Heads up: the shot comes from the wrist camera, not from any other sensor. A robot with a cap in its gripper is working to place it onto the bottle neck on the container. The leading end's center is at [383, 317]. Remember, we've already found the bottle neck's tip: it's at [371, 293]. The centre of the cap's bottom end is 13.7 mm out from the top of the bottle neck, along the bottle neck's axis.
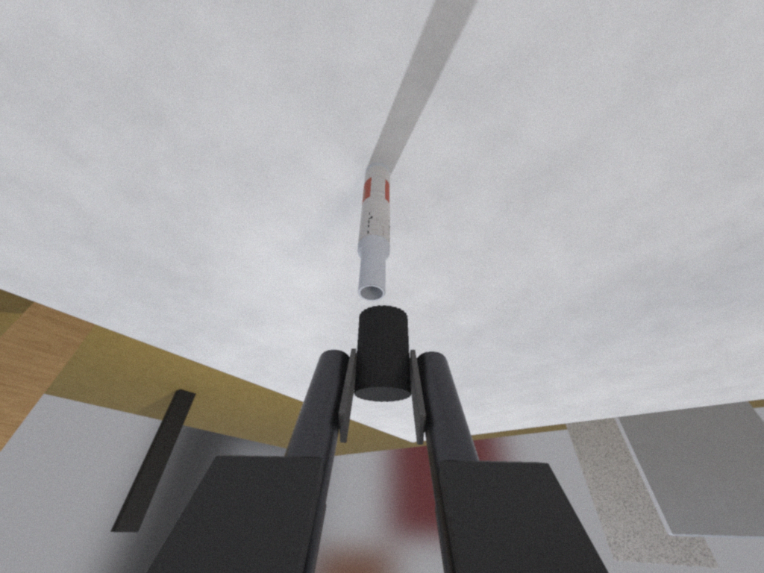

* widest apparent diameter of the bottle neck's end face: 28 px
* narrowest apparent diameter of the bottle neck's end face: 17 px
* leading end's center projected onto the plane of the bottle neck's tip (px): [383, 288]

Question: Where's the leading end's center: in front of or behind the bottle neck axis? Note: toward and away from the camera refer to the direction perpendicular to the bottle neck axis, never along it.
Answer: in front

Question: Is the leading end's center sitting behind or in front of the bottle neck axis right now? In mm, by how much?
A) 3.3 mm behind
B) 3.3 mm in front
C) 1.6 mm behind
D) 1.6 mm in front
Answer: B
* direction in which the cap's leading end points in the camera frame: [0.01, -0.82, 0.57]

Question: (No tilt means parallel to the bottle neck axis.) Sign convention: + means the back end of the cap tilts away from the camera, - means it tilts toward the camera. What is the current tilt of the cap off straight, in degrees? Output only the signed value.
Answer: +4

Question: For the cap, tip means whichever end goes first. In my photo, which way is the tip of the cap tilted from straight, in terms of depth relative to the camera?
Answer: Toward the camera
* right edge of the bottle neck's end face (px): [385, 293]
